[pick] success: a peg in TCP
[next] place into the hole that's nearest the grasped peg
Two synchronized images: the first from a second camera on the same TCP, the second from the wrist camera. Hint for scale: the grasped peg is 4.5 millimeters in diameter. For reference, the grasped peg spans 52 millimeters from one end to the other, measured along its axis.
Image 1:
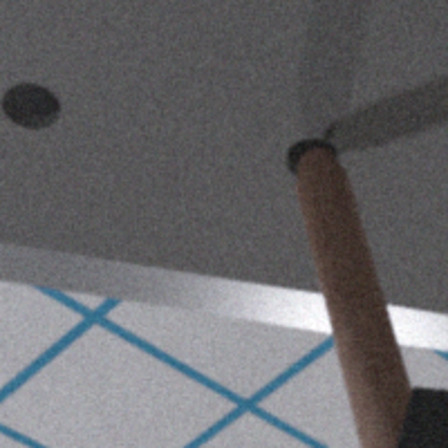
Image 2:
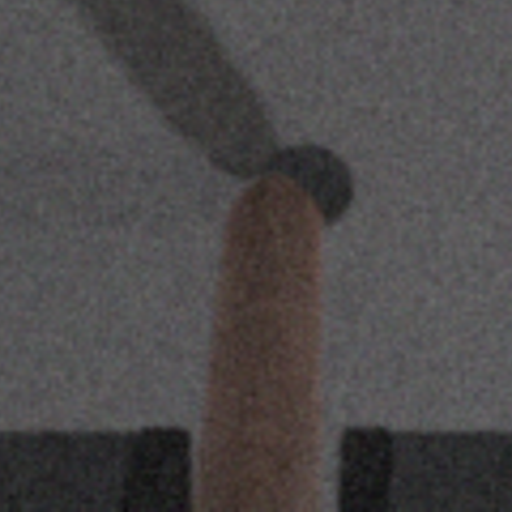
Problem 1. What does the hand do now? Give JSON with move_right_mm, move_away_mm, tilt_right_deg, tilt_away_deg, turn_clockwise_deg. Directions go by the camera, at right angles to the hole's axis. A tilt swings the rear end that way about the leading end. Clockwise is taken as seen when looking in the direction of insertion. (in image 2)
{"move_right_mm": 1.4, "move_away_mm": 0.0, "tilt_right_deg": -1, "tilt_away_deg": 13, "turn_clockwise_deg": 0}
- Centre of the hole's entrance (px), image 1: (312,159)
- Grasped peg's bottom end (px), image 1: (316,161)
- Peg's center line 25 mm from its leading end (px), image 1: (382,402)
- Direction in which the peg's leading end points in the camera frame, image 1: [-0.28, -0.60, 0.75]
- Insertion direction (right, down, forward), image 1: [-0.08, -0.55, 0.83]
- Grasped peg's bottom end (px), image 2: (275,206)
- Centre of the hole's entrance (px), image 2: (305,188)
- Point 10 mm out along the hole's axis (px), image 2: (293,318)
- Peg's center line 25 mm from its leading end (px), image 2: (260,458)
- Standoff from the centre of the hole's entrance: 2 mm
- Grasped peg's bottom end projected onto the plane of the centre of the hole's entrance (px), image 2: (277,184)
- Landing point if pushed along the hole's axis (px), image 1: (317,148)

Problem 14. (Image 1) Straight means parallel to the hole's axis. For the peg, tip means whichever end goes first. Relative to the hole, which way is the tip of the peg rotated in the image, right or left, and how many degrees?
Left, 13 degrees

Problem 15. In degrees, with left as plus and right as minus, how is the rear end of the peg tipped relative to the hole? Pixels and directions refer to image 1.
-13°
